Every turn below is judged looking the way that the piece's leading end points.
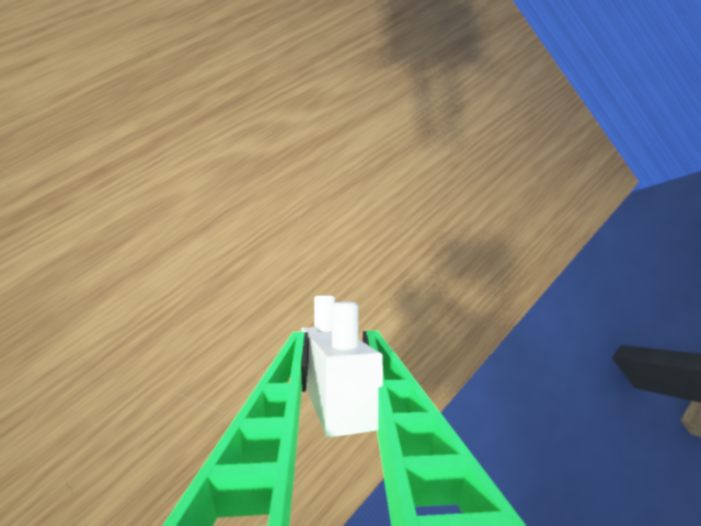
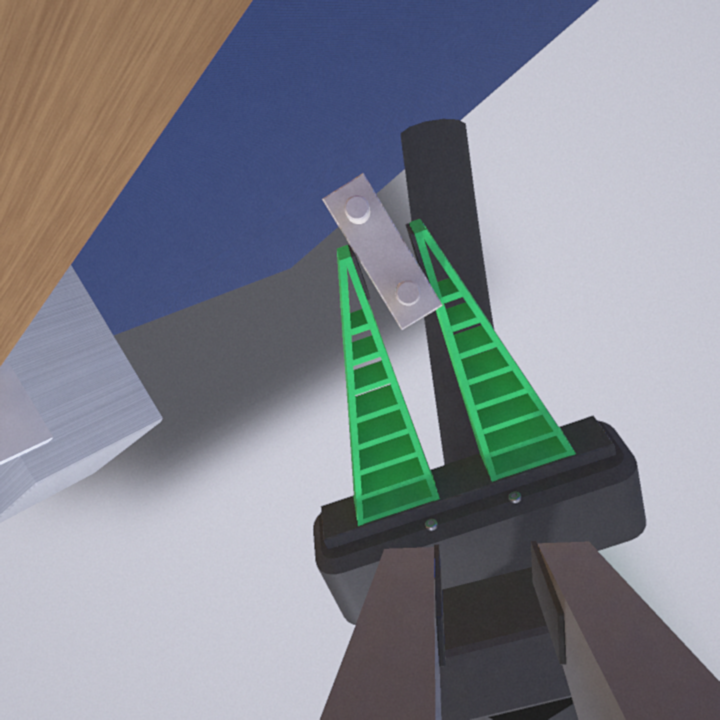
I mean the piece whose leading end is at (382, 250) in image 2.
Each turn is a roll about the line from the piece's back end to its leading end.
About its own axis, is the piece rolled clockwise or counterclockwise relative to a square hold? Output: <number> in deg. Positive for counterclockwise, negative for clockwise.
-12
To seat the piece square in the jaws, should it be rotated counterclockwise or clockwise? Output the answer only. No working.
counterclockwise
